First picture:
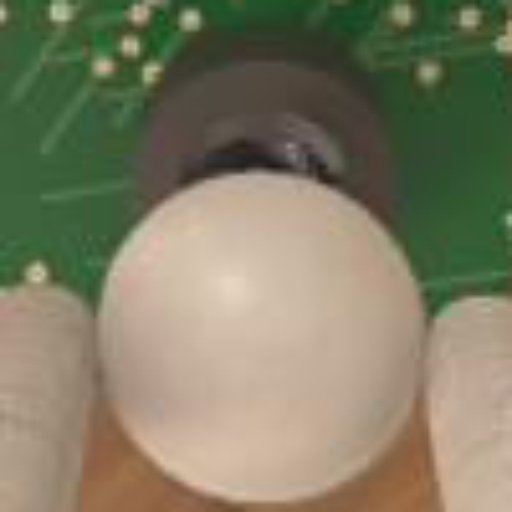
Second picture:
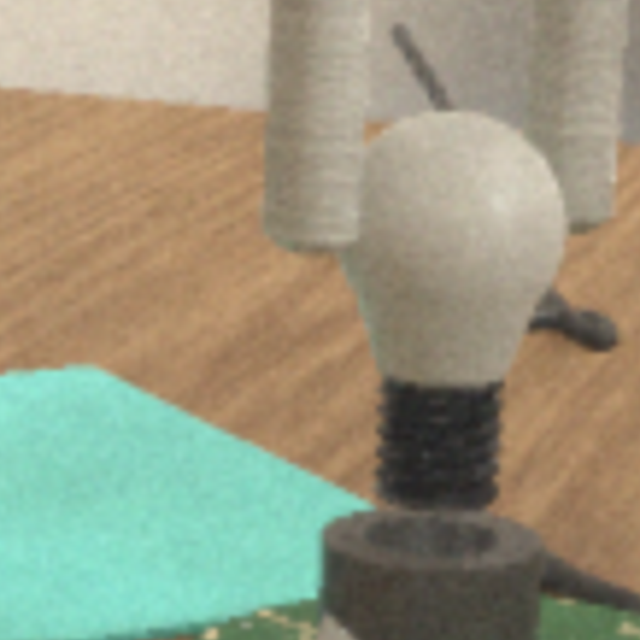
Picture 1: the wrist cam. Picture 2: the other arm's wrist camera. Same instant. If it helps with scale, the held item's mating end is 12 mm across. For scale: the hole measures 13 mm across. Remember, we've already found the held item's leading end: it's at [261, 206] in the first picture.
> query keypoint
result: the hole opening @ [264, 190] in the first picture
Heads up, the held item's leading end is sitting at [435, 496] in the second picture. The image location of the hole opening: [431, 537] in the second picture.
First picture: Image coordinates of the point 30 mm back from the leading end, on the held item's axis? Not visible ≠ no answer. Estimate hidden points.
[259, 366]
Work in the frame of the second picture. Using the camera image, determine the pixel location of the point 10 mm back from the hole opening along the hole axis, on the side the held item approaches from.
[436, 432]
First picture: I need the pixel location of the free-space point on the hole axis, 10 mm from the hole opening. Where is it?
[265, 234]
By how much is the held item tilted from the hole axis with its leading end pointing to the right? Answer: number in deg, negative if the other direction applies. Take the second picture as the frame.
-0.3
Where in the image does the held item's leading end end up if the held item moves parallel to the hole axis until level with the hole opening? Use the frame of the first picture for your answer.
[261, 190]
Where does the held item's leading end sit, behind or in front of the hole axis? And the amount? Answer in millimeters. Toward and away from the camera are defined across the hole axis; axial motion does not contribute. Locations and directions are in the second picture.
0 mm
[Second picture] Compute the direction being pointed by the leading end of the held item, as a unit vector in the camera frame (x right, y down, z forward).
[-0.06, 0.96, 0.27]
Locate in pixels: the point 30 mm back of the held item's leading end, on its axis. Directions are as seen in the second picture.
[452, 174]
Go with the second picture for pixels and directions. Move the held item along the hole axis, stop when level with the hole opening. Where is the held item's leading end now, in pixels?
[433, 536]
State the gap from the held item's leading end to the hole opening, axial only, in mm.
4 mm
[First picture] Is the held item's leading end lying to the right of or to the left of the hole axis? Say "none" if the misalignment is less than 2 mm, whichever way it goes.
none
